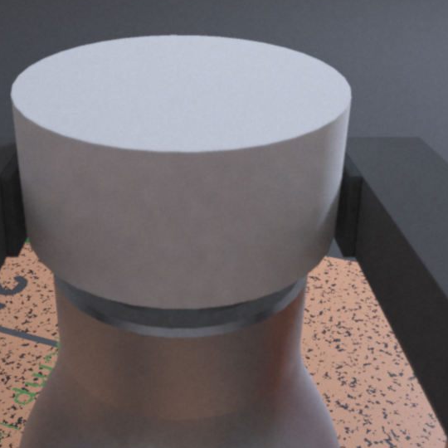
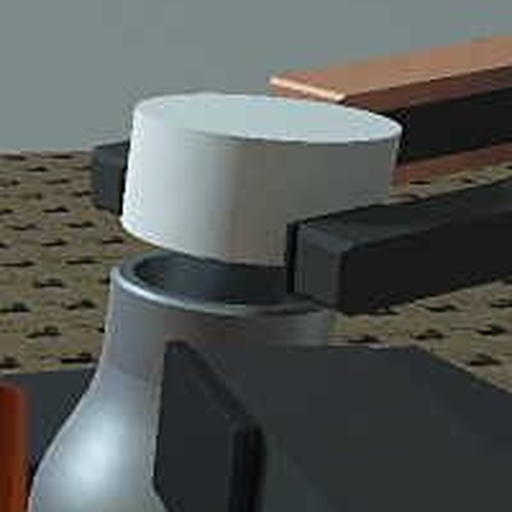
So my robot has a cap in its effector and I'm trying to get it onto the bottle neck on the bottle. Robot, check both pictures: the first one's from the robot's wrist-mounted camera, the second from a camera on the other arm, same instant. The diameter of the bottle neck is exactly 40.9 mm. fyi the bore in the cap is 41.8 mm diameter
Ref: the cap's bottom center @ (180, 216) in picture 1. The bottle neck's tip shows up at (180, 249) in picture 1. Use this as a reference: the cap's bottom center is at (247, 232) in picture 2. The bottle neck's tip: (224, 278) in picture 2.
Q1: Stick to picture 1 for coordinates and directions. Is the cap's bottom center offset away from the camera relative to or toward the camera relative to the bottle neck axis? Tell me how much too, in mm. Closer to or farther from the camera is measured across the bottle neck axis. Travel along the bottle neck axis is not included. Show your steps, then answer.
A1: Picture 1: bottom at (180, 216), bottle neck at (180, 249)
Picture 2: bottom at (247, 232), bottle neck at (224, 278)
Let g be the gap along the axis, d the offset away from picture 1's camera, and s the offset to the right in picture 1
s ≈ 0.0 mm
In picture 1 it looks 5.0 mm out along the axis: 0.84 g + 0.55 d = 5.0
In picture 2 it looks 8.6 mm out along the axis: 0.96 g - 0.17 d + 0.2 s = 8.6
Solving: g = 8.3 mm, d = -3.6 mm
Answer: Toward, 3.6 mm
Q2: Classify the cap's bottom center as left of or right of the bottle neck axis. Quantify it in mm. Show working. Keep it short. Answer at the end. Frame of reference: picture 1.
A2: Bottom at (180, 216), bottle neck at (180, 249)
Gap along the axis ≈ 8.3 mm
Pushed straight on, it lands at (180, 262)
Its miss has a component of 0.1 px right
Scale that way ≈ 6.31 px/mm
Offset = 0.1 / 6.31 = 0.0 mm
Answer: 0.0 mm
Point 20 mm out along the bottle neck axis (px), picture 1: (180, 135)
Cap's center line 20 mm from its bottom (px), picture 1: (181, 90)
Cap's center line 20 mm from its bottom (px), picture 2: (264, 123)
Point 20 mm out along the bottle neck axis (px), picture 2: (241, 170)
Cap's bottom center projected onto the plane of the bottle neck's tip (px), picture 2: (240, 276)
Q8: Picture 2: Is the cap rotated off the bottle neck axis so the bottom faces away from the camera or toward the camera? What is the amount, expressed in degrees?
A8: 0 deg
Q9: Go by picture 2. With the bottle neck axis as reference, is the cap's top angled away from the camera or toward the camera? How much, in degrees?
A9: 0 deg
